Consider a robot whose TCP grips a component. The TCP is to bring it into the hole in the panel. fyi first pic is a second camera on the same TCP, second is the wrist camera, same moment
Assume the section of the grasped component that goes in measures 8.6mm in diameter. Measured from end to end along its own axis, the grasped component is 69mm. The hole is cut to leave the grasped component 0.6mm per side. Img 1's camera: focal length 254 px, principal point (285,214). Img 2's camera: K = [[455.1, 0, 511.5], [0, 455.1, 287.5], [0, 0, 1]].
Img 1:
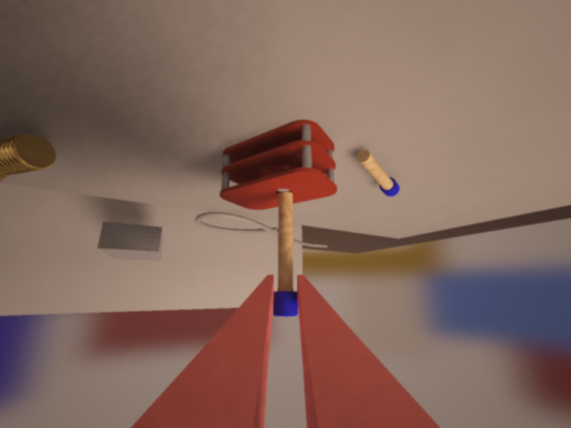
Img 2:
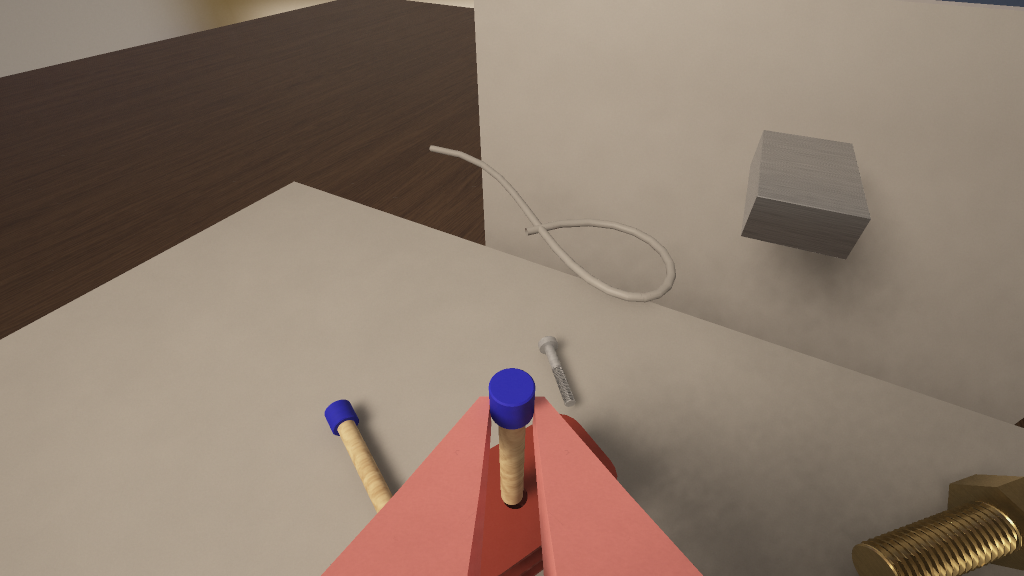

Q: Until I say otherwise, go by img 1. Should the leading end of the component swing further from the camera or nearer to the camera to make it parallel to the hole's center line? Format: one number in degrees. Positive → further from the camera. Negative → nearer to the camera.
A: 0
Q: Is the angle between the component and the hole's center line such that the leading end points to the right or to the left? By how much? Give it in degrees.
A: 0°
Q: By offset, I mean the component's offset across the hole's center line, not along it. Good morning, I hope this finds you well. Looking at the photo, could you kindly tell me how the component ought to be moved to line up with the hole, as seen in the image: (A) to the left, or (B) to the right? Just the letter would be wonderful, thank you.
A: A
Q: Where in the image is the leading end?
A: (285,194)
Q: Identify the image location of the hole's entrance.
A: (283,192)
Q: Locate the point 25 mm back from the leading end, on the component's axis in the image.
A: (285,234)
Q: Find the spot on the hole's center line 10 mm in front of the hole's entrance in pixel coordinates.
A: (283,207)
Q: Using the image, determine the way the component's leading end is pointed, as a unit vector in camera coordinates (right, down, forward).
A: [0.00, -0.96, 0.29]
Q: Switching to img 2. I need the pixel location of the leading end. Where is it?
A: (512,493)
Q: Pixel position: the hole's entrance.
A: (514,496)
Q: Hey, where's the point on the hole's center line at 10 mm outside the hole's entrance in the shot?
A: (515,484)
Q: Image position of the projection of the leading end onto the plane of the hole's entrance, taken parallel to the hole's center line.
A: (512,495)
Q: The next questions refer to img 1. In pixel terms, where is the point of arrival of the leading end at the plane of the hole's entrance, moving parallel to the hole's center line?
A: (285,192)
